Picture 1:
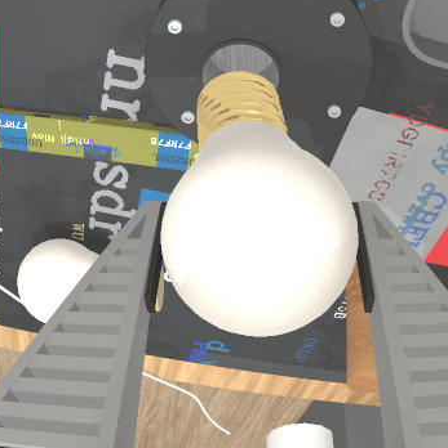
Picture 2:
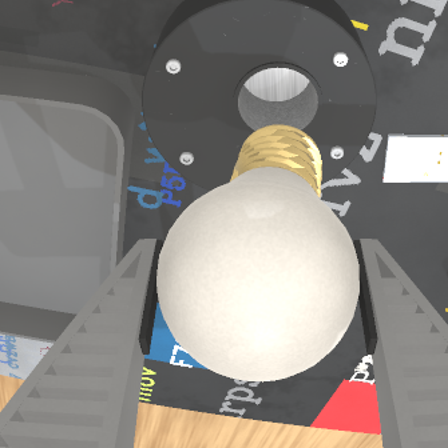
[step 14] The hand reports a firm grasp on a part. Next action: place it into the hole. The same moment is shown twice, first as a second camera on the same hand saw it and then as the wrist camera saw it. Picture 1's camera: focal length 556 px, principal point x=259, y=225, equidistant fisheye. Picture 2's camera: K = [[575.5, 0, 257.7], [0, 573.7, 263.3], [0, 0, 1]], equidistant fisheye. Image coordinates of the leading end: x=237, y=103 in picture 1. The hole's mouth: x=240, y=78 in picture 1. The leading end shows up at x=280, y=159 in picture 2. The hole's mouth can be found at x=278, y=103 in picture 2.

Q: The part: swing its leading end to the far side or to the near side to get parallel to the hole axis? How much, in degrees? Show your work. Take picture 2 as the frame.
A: If it were straight, the part would be seen about 35° from end-on
It's seen about 31° from end-on
Its tail end leans 35 - 31 = 4° to the near side, so its leading end points to the far side
So: near side, 4°

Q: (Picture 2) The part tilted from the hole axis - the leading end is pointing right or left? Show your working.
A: Leading end at x=280, y=159
50 mm back along its center line: x=260, y=265
If it were straight, that would be at x=286, y=277
The difference has a component of 24.9 px left
At about 4.17 px/mm, that's 24.9 / 4.17 = 6.0 mm
Its tail end leans asin(6.0 / 50) = 7° that way, so its leading end points right
So: right

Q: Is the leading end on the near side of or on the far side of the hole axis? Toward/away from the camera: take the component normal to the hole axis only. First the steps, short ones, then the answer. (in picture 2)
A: Picture 2: leading end at x=280, y=159, hole at x=278, y=103
Picture 1: leading end at x=237, y=103, hole at x=240, y=78
Let g be the gap along the axis, d the offset away from picture 2's camera, and s the offset to the right in picture 2
s ≈ -0.2 mm
In picture 2 it looks 17.4 mm out along the axis: 0.48 g + 0.88 d = 17.4
In picture 1 it looks 8.0 mm out along the axis: 0.48 g - 0.87 d + 0.12 s = 8.0
Solving: g = 26.4 mm, d = 5.4 mm
So: far side
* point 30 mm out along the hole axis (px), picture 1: x=237, y=124
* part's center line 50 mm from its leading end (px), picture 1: x=256, y=222
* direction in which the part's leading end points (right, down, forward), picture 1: [-0.12, -0.74, 0.66]
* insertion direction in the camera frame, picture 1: [0.00, -0.70, 0.72]
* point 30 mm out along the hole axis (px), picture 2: x=280, y=151
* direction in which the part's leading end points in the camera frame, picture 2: [0.12, -0.65, 0.75]
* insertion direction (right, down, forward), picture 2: [0.00, -0.71, 0.71]
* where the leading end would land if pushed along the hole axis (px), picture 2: x=278, y=116
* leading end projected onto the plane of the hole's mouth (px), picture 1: x=239, y=64

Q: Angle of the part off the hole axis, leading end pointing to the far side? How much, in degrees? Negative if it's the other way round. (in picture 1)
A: -3

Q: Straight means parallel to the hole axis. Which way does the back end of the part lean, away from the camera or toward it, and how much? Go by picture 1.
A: Away from the camera, 3 degrees.

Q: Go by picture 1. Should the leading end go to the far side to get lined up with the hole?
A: yes

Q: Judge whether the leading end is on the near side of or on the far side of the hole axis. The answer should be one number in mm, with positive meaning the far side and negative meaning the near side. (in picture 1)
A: -5.4
